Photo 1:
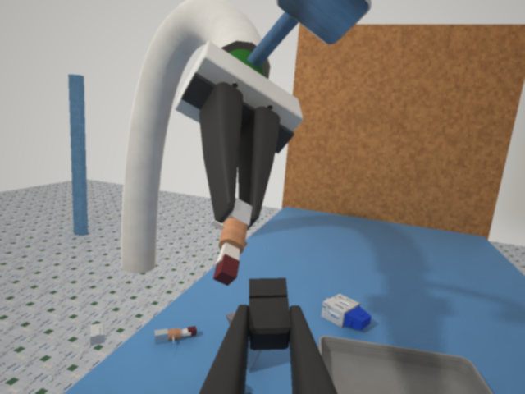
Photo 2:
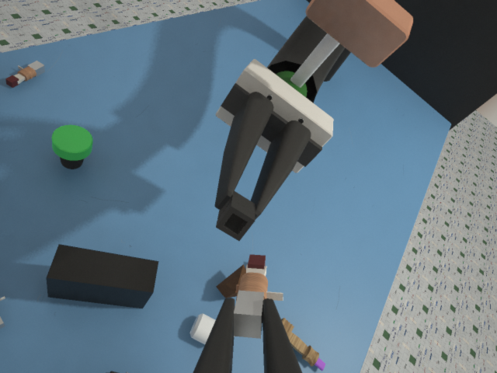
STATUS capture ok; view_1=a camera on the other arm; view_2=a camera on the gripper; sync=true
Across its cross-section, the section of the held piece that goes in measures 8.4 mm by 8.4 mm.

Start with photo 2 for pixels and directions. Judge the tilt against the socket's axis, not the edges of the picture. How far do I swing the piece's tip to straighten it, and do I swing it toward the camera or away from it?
4.2°, toward the camera

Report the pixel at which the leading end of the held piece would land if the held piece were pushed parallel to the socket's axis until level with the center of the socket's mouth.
[257, 250]

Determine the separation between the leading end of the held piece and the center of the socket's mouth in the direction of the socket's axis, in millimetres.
11.1 mm

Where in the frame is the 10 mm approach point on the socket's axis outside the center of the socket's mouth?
[234, 233]

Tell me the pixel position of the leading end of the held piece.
[257, 261]

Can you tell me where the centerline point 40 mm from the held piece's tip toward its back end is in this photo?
[249, 309]

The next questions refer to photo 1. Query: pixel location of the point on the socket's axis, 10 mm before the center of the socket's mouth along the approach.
[266, 270]

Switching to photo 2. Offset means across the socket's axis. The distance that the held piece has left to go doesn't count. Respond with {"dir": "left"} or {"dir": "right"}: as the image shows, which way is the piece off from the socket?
{"dir": "right"}

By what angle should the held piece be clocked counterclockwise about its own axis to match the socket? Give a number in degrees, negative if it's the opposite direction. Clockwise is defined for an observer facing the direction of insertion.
-33.6

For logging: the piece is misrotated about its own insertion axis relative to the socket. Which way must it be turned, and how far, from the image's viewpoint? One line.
clockwise 33.6 degrees

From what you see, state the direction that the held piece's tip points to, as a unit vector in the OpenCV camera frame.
[0.11, -0.30, 0.95]

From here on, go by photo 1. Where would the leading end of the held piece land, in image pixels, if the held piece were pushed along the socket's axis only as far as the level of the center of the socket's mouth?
[223, 299]

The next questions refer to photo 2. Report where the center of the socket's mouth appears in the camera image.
[235, 224]

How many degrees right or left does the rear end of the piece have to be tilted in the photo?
5.8° right.

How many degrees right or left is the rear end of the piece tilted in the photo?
5.8° left.

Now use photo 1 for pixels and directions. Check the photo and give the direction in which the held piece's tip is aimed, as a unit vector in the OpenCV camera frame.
[-0.09, 0.65, -0.75]

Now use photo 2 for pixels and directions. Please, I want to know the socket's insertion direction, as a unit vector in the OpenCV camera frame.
[0.01, -0.37, 0.93]

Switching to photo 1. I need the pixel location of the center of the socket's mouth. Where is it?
[267, 289]

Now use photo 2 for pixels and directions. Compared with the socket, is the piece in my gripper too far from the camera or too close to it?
It's too far from the camera.

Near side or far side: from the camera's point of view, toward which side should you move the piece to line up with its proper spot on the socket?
Near side

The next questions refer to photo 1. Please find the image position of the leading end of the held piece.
[224, 278]

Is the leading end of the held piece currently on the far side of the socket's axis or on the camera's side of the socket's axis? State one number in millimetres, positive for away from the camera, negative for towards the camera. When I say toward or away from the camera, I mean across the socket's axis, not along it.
7.4
